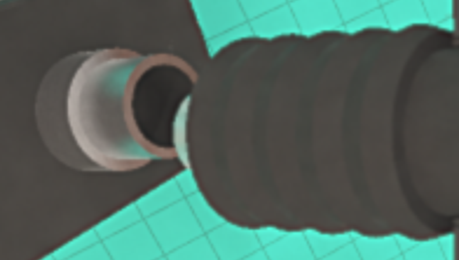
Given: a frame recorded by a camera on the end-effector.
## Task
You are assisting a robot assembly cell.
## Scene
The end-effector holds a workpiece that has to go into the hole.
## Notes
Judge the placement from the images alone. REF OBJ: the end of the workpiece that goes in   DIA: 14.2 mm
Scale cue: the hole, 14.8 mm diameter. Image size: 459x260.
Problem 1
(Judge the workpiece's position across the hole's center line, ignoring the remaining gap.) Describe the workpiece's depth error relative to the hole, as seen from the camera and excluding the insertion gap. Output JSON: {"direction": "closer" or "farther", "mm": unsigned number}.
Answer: {"direction": "closer", "mm": 8.9}
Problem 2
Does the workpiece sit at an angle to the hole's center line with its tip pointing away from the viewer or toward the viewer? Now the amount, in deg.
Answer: Toward, 0.7°
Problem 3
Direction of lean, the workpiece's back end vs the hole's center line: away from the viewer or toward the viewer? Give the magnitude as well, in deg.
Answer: Away, 0.7°
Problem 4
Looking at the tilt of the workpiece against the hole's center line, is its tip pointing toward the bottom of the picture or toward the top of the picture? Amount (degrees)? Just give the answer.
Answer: Up, 2.0°
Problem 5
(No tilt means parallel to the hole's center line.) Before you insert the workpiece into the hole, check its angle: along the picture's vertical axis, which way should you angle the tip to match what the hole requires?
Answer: Down
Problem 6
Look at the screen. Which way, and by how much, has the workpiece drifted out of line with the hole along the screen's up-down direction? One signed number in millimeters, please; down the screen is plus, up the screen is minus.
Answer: +4.9 mm
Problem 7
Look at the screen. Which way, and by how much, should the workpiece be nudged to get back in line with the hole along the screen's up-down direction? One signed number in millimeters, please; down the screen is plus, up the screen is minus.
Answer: -4.9 mm
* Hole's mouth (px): (167, 106)
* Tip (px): (208, 133)
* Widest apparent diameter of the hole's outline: 85 px
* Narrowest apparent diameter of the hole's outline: 68 px
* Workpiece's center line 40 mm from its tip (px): (421, 132)
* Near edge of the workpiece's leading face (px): (173, 136)
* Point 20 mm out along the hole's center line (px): (249, 99)
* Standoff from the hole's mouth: 19.5 mm
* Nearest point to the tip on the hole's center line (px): (247, 99)
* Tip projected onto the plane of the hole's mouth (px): (126, 137)
